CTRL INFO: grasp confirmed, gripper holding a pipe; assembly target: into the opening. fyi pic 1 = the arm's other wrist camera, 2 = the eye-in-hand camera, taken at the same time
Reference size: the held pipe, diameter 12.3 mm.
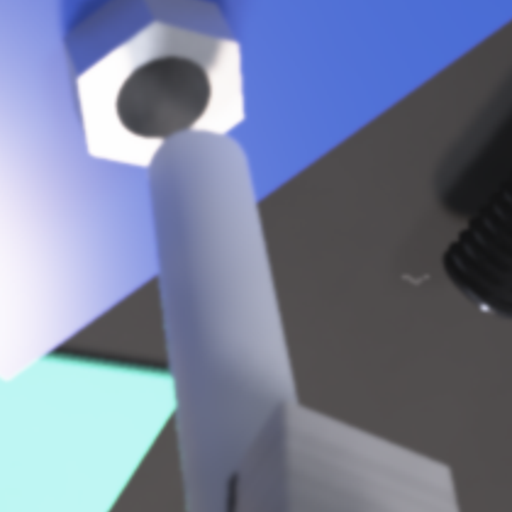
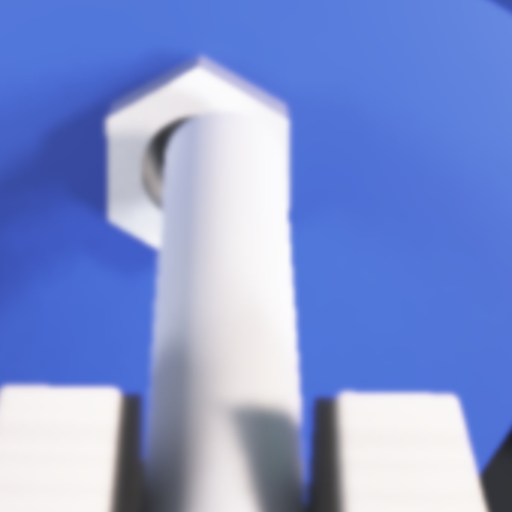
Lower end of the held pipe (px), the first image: [197, 170]
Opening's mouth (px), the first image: [163, 99]
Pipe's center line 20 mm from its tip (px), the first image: [214, 274]
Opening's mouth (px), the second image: [197, 170]
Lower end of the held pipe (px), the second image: [223, 163]
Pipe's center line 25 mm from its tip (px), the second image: [224, 277]
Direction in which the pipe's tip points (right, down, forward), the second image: [-0.01, -0.46, 0.89]
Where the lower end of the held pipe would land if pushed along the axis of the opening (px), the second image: [224, 144]
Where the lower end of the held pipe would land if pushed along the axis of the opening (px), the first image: [175, 123]

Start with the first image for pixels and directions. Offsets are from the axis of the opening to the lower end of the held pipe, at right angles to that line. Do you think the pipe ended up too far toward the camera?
No

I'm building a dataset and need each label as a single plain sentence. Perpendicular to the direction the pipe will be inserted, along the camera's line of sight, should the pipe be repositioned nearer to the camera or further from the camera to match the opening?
It should be repositioned nearer to the camera.

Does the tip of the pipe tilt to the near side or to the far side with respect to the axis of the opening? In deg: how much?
8° to the far side

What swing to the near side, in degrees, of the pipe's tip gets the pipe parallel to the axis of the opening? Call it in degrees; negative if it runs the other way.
8
